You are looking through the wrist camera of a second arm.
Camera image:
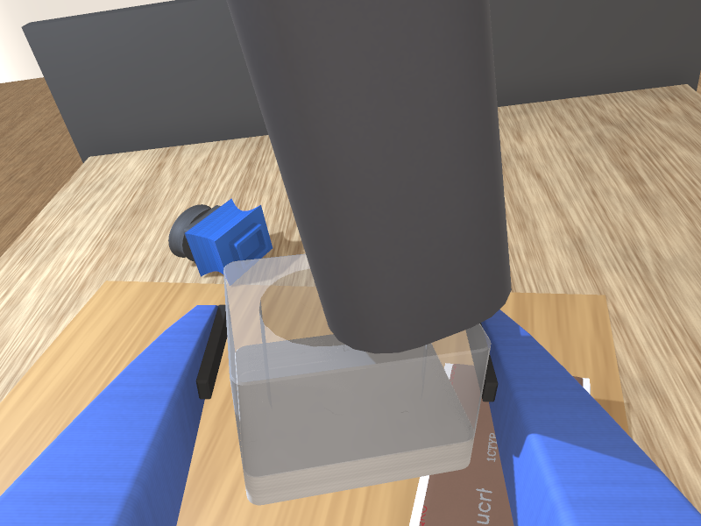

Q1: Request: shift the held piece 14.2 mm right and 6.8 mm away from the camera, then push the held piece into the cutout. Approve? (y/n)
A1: No. That move goes the wrong way. Tilt the held piece's tail end 12° right and 2° away from the camera, pivoting on its leading end. Twist it 5° clockwise, as seen from its tail end. Shift the held piece 14.2 mm left and 6.8 mm away from the camera. Then slide it straight in.
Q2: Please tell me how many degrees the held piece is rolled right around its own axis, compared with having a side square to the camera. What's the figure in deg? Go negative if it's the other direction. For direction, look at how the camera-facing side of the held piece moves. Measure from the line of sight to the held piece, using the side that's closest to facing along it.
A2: 16
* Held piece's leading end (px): (418, 299)
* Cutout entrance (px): (346, 300)
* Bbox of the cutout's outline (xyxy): [259, 263, 431, 346]
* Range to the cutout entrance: 12.3 cm
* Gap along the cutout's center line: 6.2 mm
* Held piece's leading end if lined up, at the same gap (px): (346, 275)
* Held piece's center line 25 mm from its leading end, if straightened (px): (428, 179)
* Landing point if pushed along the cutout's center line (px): (415, 325)
